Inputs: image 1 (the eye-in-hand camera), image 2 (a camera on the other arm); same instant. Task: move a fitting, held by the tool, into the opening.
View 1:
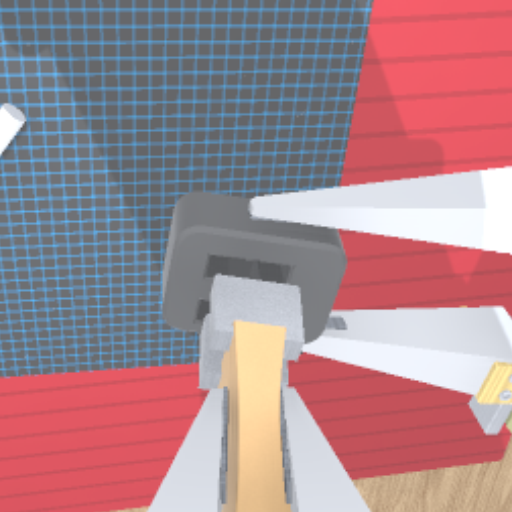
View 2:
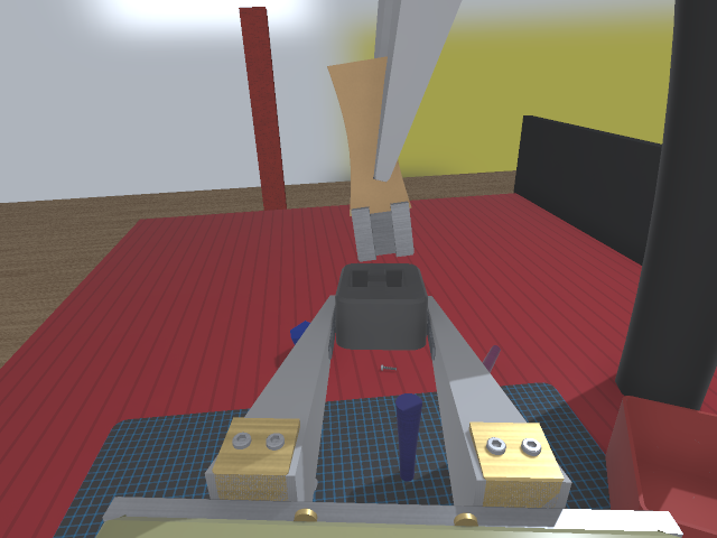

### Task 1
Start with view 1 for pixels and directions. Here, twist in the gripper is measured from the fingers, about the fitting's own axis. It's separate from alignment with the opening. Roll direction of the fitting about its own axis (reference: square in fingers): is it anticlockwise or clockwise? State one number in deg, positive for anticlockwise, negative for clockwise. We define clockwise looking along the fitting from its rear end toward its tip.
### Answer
-12
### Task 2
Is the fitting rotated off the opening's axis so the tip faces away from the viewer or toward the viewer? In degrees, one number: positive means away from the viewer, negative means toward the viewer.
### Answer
-7
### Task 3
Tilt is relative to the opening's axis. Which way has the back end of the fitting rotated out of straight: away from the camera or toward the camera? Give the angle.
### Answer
Away from the camera, 7°
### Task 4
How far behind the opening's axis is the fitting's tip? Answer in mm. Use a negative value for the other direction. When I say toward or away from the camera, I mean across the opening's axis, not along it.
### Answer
-3.5
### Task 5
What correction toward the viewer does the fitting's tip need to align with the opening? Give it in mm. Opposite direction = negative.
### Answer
-3.5
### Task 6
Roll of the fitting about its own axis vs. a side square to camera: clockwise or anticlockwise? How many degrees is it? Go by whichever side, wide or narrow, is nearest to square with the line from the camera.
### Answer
13° clockwise
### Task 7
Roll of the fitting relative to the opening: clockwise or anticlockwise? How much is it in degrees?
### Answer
0°
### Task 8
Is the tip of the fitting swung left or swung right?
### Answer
It's swung right.
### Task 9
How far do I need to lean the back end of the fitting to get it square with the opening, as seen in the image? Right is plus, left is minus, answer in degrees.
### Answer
4°
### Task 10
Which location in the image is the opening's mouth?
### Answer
(242, 295)
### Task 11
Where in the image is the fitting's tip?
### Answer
(248, 308)
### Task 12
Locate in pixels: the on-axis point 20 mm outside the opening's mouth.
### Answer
(247, 337)
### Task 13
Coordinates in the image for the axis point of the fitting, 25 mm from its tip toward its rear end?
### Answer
(249, 376)
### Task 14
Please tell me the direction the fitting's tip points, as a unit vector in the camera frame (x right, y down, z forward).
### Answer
[0.02, -0.72, 0.69]
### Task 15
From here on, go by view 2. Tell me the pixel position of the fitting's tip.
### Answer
(385, 251)
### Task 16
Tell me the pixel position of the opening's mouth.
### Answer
(377, 277)
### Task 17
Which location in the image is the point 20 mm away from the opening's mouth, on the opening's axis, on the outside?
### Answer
(377, 233)
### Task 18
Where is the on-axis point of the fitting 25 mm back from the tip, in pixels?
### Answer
(378, 194)
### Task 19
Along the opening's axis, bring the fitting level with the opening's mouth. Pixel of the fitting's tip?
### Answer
(385, 277)
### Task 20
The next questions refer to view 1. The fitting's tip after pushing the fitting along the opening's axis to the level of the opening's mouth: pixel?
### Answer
(245, 284)
